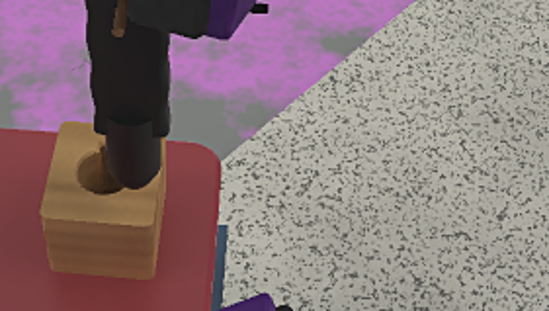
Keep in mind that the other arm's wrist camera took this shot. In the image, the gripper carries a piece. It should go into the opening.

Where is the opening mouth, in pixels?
[104, 171]
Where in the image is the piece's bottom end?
[134, 176]
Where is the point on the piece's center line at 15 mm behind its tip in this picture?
[131, 91]
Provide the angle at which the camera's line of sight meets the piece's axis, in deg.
38.9
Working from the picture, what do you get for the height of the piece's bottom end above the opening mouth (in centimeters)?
0.67
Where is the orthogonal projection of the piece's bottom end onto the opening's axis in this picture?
[101, 137]
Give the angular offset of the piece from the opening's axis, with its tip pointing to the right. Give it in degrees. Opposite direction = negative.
0.0
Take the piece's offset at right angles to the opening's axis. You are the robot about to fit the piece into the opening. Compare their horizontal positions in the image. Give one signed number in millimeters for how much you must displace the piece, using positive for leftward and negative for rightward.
+3.8 mm
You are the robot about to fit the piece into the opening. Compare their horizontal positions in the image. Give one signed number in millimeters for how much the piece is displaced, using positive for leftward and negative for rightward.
-3.8 mm
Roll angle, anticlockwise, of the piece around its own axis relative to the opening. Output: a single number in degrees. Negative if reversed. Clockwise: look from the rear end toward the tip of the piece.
+1.4
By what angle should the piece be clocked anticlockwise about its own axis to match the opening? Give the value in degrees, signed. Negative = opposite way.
-1.4
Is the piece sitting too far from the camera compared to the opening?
No
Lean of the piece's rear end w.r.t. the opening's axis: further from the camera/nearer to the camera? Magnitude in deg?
0.0°
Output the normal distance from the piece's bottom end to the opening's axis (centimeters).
0.76
